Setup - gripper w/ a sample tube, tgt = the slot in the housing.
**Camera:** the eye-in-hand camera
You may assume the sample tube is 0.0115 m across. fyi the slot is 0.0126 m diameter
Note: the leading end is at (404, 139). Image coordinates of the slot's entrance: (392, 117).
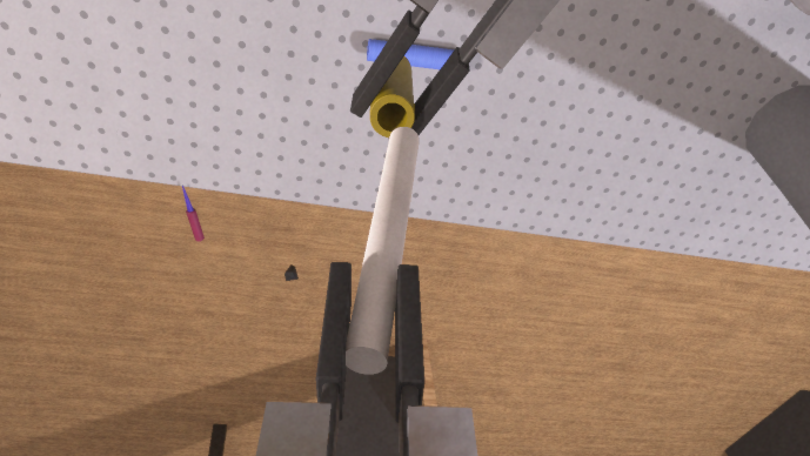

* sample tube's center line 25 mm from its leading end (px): (398, 176)
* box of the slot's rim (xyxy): [377, 102, 407, 131]
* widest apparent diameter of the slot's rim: 30 px
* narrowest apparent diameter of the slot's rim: 29 px
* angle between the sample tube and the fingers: 7 degrees
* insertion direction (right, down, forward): [0.01, -0.68, 0.73]
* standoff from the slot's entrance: 0.023 m
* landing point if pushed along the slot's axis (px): (403, 113)
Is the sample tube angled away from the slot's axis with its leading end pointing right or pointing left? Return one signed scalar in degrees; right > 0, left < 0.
6
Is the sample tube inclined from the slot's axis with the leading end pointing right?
yes
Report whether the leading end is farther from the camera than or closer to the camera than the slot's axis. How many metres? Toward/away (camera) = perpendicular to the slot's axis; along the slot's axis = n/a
0.001 m closer
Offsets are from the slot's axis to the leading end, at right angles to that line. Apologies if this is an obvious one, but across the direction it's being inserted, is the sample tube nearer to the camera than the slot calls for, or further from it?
nearer
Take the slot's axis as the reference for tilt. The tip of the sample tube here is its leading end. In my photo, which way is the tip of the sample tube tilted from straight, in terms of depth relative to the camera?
Toward the camera
